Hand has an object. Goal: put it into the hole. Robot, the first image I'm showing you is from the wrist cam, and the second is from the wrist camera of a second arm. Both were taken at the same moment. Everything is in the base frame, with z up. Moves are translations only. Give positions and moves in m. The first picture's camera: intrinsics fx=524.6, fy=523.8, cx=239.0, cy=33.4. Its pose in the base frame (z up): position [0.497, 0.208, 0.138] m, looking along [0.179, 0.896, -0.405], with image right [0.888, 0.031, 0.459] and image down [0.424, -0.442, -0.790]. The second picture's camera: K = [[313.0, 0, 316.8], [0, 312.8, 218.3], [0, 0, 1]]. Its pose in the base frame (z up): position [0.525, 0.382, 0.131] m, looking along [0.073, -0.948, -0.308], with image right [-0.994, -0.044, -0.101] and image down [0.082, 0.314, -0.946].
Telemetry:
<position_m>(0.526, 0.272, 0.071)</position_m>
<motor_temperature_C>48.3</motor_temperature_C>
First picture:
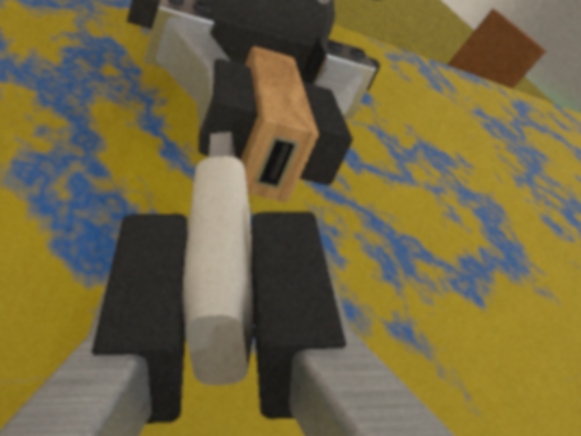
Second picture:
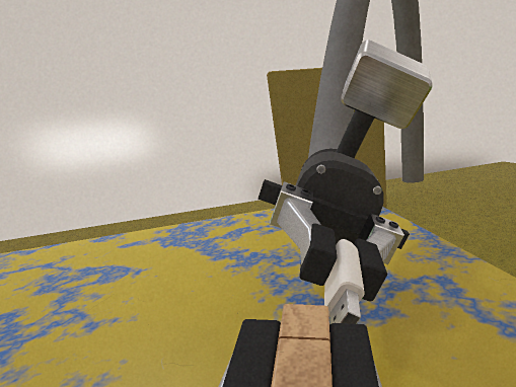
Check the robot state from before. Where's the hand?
(0.526, 0.272, 0.071)
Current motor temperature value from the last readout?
48.3 C
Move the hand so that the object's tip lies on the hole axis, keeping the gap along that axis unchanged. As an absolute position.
(0.538, 0.273, 0.073)
